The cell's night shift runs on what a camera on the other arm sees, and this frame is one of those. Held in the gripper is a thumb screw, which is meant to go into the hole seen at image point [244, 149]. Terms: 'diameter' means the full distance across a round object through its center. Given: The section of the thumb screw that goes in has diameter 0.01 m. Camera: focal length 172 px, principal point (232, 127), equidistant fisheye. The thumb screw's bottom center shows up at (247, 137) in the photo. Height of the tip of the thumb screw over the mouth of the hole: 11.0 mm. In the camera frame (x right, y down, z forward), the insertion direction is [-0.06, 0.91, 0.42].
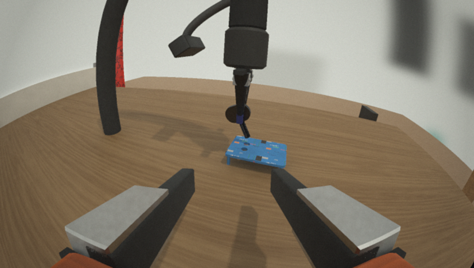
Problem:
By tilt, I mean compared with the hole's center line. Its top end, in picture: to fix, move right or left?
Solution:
right

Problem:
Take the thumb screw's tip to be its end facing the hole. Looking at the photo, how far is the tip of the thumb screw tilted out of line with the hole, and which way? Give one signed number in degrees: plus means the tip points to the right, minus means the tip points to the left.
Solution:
25.5°

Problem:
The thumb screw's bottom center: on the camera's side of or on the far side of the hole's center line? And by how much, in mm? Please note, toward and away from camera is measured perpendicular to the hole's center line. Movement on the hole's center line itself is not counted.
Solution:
Hard to tell from this view: probably between 18 mm to the far side and 31 mm to the far side. A closer look or another angle would help.

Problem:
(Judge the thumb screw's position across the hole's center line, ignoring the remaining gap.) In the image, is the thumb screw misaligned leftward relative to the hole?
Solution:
No

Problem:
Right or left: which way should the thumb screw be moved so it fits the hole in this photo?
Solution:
left
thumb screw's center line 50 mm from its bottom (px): (236, 110)
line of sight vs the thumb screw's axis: 63.6°
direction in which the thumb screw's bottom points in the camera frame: [0.38, 0.85, 0.37]
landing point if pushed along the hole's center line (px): (247, 142)
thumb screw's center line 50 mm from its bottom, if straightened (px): (250, 108)
